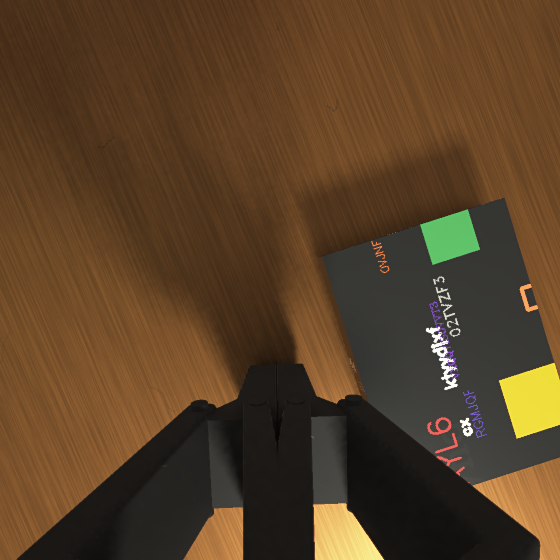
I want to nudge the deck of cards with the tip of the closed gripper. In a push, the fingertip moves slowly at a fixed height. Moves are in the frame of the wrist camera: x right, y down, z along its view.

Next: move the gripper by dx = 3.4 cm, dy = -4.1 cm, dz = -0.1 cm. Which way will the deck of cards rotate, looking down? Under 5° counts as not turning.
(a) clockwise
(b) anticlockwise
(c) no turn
a
